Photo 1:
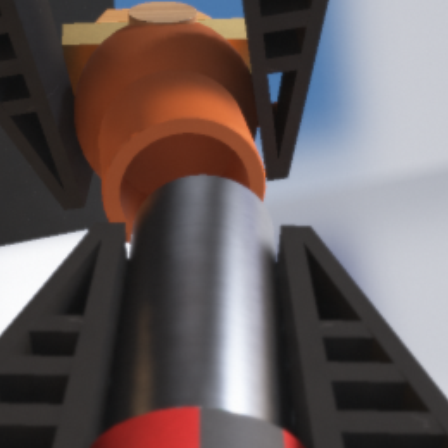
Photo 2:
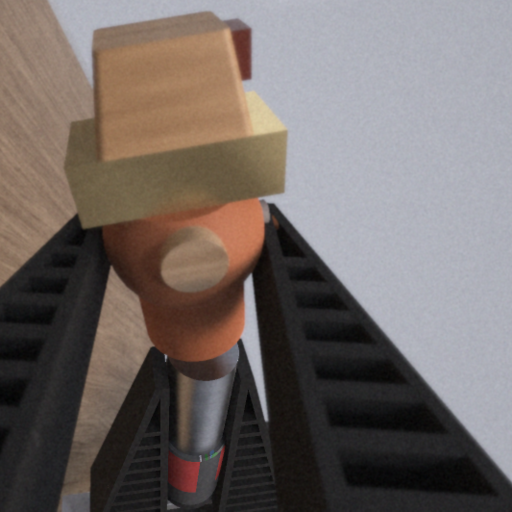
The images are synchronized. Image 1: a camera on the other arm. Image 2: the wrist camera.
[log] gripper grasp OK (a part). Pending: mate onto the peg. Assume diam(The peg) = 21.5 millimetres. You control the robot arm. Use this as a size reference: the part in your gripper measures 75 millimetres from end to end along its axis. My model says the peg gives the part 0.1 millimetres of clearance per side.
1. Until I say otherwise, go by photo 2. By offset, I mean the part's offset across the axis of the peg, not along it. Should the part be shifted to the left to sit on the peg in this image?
No

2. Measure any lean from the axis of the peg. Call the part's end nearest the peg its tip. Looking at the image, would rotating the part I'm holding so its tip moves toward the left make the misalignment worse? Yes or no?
No

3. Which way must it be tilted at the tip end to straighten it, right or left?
left
